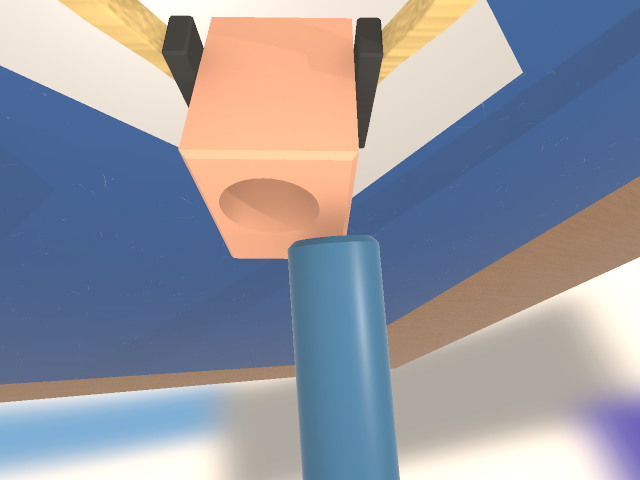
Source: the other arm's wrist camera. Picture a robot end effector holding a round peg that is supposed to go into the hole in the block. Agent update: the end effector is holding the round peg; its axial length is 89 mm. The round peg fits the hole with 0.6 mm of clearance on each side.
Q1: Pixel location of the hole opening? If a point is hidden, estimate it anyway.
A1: (269, 208)
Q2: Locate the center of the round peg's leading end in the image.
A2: (332, 239)
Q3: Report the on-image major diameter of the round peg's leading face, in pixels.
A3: 78 px
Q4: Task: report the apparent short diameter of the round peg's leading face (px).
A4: 7 px
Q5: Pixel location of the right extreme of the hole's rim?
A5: (319, 210)
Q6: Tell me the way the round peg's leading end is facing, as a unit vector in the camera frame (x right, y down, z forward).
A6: [-0.07, -0.99, 0.09]
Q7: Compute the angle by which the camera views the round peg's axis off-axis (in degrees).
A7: 85 deg
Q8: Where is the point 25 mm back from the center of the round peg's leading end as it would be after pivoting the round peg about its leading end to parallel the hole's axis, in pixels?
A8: (333, 345)
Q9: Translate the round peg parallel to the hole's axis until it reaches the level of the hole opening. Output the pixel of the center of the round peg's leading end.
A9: (332, 222)
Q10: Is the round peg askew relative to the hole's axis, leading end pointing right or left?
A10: Left
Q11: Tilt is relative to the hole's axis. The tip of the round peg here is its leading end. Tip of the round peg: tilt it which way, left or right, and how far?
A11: 6° to the right
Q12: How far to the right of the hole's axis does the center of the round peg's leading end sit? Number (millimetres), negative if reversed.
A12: 15.2
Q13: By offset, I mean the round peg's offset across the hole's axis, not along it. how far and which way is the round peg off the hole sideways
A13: 15.2 mm right
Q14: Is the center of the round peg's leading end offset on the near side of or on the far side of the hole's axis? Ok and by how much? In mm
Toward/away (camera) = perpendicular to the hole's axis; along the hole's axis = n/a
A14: Far side, 5.0 mm
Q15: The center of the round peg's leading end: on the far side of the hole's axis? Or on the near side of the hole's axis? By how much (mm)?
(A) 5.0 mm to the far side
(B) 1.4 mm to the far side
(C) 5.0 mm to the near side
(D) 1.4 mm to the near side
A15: A
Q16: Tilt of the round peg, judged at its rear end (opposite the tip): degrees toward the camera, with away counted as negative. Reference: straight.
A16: -22°
